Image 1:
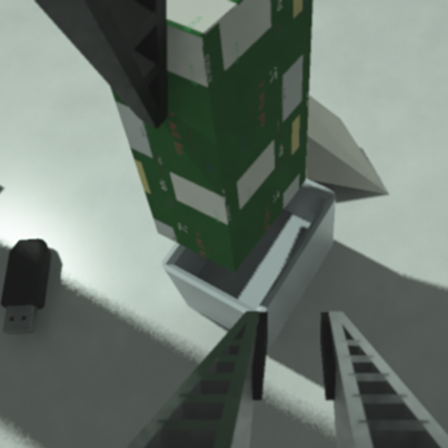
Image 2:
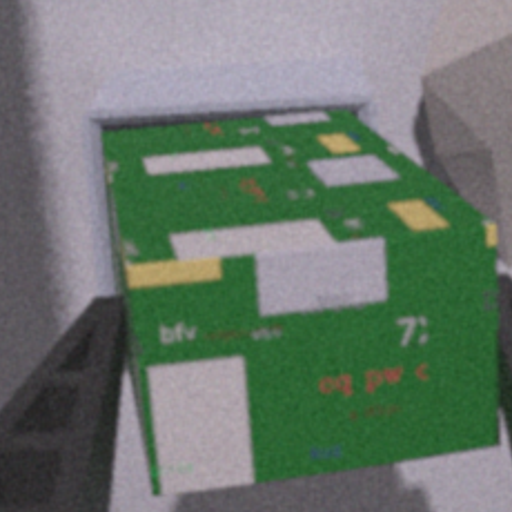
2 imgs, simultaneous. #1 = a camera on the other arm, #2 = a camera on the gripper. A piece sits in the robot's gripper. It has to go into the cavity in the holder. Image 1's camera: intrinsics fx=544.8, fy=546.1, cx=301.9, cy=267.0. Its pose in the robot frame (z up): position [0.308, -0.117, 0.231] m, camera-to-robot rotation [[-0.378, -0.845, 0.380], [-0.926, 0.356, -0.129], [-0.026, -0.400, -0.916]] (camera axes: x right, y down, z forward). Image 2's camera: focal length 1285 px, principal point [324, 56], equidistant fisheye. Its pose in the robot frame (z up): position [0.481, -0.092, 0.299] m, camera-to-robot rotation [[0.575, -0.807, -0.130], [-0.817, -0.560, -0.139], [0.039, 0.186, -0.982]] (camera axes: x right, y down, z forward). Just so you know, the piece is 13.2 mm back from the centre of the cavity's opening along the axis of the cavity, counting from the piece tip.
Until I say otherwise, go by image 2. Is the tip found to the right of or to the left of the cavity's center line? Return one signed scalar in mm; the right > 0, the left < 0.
-1.0

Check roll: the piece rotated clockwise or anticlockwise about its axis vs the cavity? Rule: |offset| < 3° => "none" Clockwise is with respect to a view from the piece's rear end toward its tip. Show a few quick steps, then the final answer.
Across its tip, its midline runs from [107, 213] to [350, 189]
Matched to the cavity, that would run from [107, 213] to [350, 189]
So it's rolled about 0°
=> none

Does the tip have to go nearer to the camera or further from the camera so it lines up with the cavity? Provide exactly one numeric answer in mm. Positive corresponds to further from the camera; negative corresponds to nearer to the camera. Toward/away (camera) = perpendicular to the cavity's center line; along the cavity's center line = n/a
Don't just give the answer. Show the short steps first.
Image 2: tip at [230, 201], cavity at [234, 207]
Image 1: tip at [234, 206], cavity at [250, 228]
Let g be the gap along the axis, d the offset away from image 2's camera, and s the offset to the right in image 2
s ≈ -1.0 mm
In image 2 it looks -1.1 mm out along the axis: 0.3 g + 0.95 d + 0.01 s = -1.1
In image 1 it looks 9.5 mm out along the axis: 0.48 g - 0.71 d + 0.52 s = 9.5
Solving: g = 13.1 mm, d = -5.3 mm
=> 5.3

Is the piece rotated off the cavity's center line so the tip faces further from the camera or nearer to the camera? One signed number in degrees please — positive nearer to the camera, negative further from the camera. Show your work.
Tip at [230, 201]
50 mm back along its center line: [273, 276]
If it were straight, that would be at [220, 292]
The difference has a component of 19.7 px nearer to the camera
At about 5.76 px/mm, that's 19.7 / 5.76 = 3.4 mm
Its rear end leans asin(3.4 / 50) = 4° that way, so its tip points further from the camera
=> -4
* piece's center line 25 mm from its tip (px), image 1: [228, 158]
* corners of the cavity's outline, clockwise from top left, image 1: [246, 159], [326, 196], [255, 308], [172, 262]
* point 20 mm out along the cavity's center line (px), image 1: [244, 203]
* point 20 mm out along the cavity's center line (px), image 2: [231, 238]
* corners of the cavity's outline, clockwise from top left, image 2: [99, 127], [358, 112], [366, 283], [116, 297]
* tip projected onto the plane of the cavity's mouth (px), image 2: [232, 183]
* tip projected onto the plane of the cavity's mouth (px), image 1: [239, 223]
